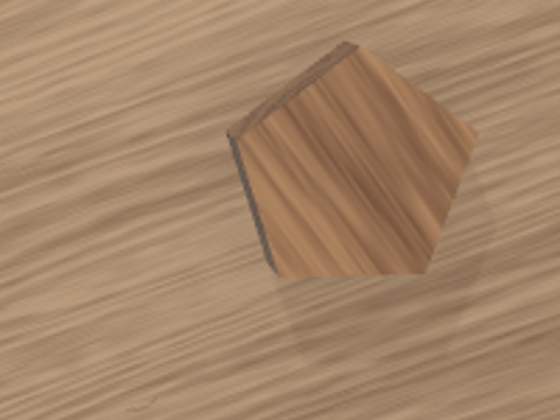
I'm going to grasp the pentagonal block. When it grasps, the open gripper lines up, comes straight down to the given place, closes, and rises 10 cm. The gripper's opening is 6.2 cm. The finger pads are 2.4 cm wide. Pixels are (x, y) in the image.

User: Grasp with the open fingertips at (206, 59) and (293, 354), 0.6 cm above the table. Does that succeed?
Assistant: Yes.
